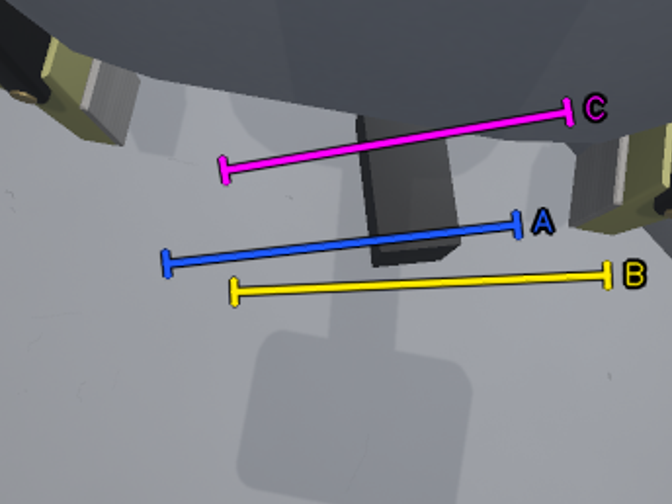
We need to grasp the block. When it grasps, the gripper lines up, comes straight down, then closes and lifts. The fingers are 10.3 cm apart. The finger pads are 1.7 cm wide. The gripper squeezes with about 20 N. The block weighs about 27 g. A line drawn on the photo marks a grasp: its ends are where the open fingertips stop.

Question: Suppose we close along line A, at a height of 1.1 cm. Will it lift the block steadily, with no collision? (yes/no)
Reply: yes
